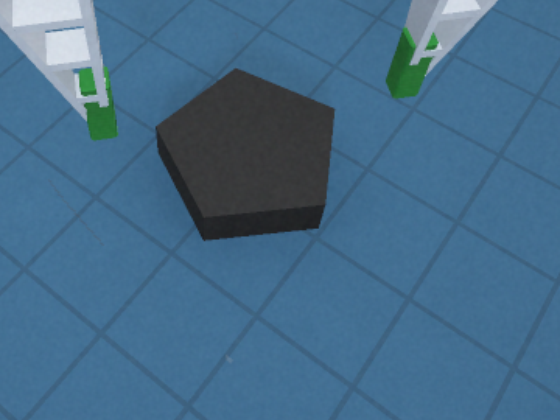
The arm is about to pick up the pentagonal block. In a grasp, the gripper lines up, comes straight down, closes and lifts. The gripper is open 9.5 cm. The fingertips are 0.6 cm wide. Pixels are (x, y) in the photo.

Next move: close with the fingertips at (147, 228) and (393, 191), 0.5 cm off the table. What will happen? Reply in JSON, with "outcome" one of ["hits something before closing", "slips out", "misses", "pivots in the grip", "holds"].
{"outcome": "holds"}
